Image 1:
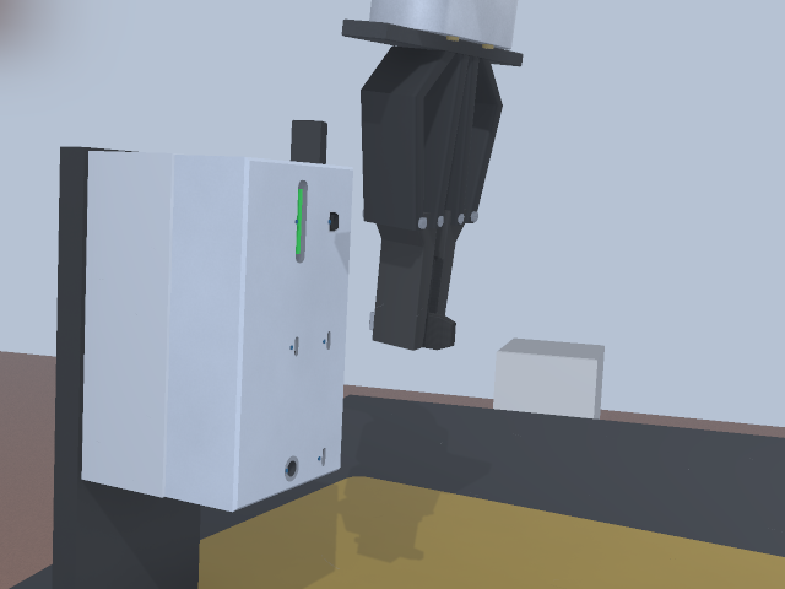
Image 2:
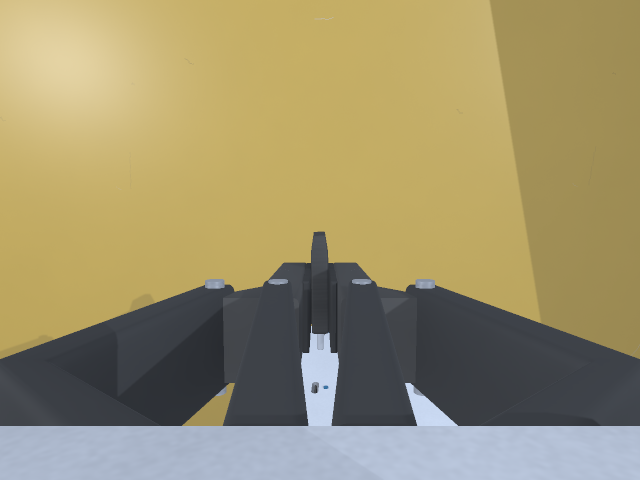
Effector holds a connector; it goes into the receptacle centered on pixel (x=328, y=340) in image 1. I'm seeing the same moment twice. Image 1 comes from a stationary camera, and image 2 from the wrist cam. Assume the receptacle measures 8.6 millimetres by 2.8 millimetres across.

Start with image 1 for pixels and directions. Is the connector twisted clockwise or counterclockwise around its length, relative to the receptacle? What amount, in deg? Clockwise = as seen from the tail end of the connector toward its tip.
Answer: counterclockwise, 3°

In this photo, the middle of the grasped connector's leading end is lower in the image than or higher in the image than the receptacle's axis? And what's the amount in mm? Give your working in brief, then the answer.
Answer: Tip at (370, 320), receptacle at (328, 340)
Gap along the axis ≈ 22.7 mm
Pushed straight in, it lands at (326, 315)
Its miss has a component of 24.3 px up in the image
Scale that way ≈ 2.22 px/mm
Offset = 24.3 / 2.22 = 10.9 mm
Answer: higher, 10.9 mm

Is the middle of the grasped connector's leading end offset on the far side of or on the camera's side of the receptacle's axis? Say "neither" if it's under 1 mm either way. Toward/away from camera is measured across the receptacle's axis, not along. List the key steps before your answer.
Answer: Image 1: tip at (370, 320), receptacle at (328, 340)
Image 2: tip at (320, 345), receptacle at (315, 387)
Let g be the gap along the axis, d the offset away from image 1's camera, and s the offset downward in image 1
s ≈ -10.9 mm
In image 1 it looks 17.0 mm out along the axis: 0.86 g + 0.52 d + 0.01 s = 17.0
In image 2 it looks 2.0 mm across the axis (right is positive): -0.98 d + 0.22 s = 2.0
Solving: g = 22.6 mm, d = -4.5 mm
Answer: camera's side

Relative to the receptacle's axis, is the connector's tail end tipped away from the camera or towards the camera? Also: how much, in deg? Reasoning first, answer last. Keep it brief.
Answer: If it were straight, the connector would be seen about 61° from end-on
It's seen about 62° from end-on
Its tail end leans 62 - 61 = 1° away from the camera, so its tip points towards the camera
Answer: away, 1°

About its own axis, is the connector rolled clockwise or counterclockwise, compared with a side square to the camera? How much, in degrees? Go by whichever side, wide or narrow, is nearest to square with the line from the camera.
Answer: Unclear from this view: somewhere between 6° counterclockwise and 36° counterclockwise. I'd look again from closer, or from another side.
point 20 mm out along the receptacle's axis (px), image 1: (367, 345)
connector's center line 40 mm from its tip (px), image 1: (453, 334)
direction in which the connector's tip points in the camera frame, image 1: [-0.88, -0.13, 0.46]
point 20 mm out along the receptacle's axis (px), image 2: (314, 339)
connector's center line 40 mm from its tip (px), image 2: (319, 233)
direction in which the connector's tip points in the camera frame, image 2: [0.01, 0.99, 0.15]
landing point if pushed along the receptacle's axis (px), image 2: (320, 404)
